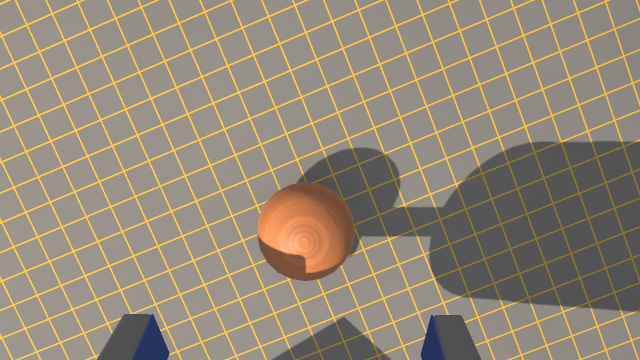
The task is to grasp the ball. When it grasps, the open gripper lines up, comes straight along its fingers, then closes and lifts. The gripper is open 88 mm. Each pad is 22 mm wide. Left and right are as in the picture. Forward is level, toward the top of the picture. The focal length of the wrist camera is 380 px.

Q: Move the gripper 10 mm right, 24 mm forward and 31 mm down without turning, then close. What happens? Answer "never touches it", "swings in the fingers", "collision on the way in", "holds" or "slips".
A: holds

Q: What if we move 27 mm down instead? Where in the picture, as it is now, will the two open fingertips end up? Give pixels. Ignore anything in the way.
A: [190, 301] and [407, 302]

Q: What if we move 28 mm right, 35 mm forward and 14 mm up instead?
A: [232, 242] and [537, 242]

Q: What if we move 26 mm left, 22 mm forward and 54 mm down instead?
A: [153, 232] and [340, 232]
